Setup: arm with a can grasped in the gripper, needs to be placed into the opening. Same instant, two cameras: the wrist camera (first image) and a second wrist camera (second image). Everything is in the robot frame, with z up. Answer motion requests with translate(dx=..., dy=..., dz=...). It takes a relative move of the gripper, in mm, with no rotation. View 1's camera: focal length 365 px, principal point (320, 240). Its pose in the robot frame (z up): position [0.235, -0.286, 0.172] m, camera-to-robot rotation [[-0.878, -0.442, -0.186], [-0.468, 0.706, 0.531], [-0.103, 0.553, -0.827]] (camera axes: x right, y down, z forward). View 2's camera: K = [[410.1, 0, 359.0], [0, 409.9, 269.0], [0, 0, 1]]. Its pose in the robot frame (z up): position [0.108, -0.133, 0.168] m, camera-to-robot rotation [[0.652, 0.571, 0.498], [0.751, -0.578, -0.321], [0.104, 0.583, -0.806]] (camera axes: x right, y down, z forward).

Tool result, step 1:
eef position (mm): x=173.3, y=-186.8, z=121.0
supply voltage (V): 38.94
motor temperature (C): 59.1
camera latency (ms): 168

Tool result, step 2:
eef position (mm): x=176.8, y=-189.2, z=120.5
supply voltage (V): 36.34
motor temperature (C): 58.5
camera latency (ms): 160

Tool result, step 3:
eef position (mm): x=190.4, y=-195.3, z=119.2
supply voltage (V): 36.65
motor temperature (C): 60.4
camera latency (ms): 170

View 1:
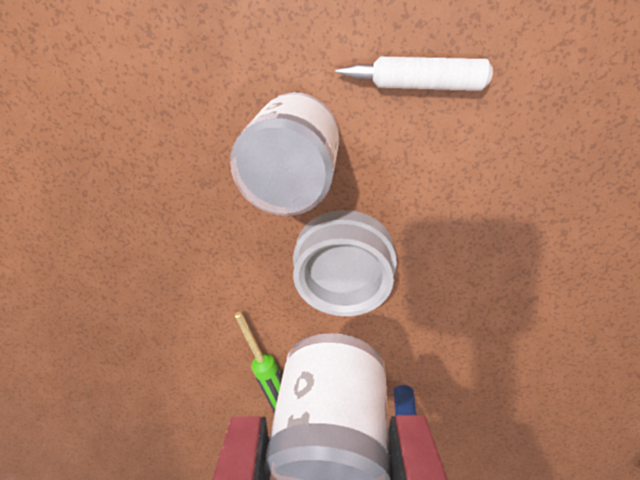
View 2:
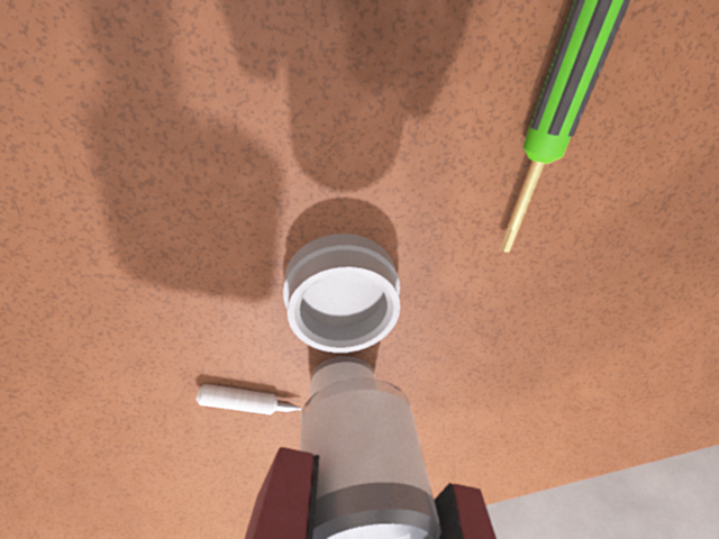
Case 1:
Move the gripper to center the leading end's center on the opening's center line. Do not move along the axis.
translate(dx=-0.1, dy=0.0, dz=0.0)

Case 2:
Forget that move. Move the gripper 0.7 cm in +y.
translate(dx=0.0, dy=7.0, dz=0.0)
